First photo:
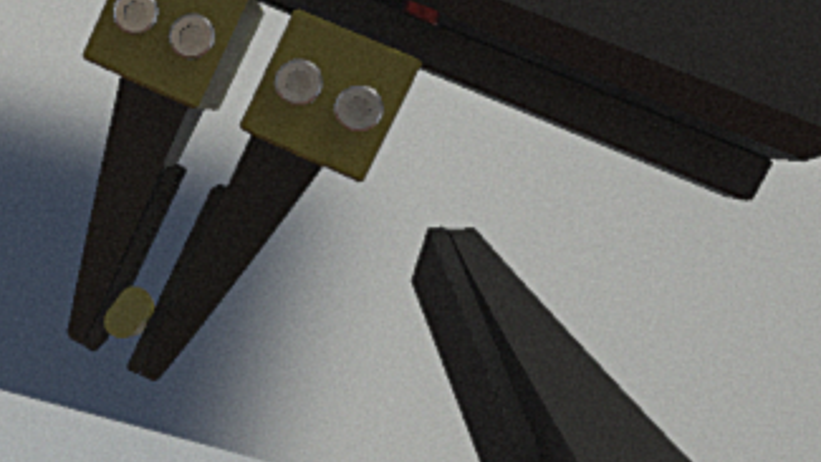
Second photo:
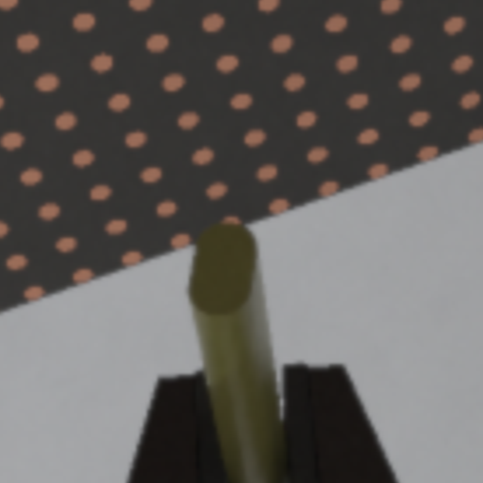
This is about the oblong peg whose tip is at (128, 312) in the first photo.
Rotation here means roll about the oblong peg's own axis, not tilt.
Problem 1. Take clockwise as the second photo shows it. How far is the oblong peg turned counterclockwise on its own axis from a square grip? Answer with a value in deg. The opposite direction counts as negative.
-11

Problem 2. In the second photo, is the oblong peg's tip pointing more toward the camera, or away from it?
Toward

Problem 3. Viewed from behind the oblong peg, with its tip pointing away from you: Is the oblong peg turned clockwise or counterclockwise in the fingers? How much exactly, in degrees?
11° counterclockwise
